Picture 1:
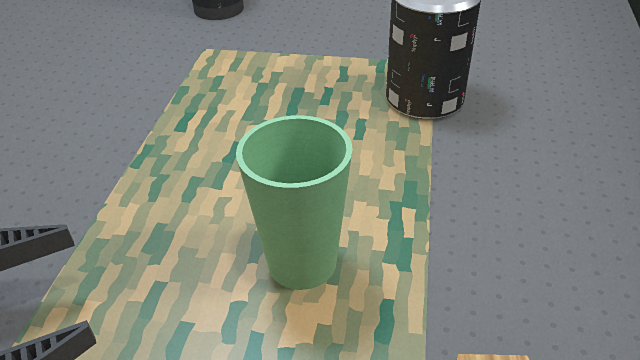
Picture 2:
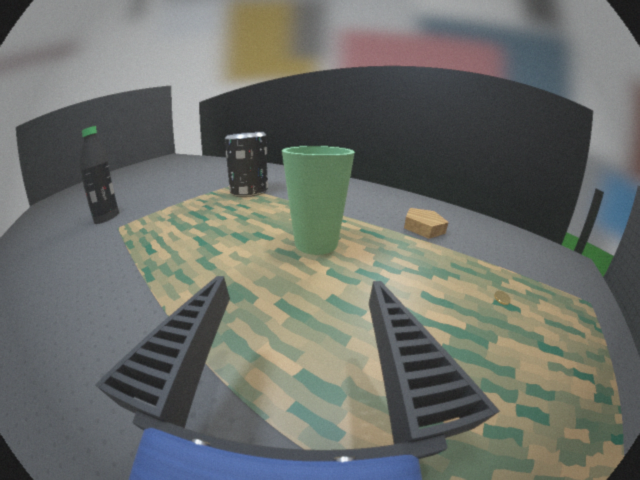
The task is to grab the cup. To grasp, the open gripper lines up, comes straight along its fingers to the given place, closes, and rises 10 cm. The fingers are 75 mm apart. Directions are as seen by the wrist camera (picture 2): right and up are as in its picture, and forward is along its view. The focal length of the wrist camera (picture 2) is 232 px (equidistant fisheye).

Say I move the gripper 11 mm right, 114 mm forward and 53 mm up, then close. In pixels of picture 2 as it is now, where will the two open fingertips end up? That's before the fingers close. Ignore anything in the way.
[282, 212] and [357, 214]

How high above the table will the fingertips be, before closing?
40 mm

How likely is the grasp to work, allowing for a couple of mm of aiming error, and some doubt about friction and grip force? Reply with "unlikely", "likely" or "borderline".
borderline
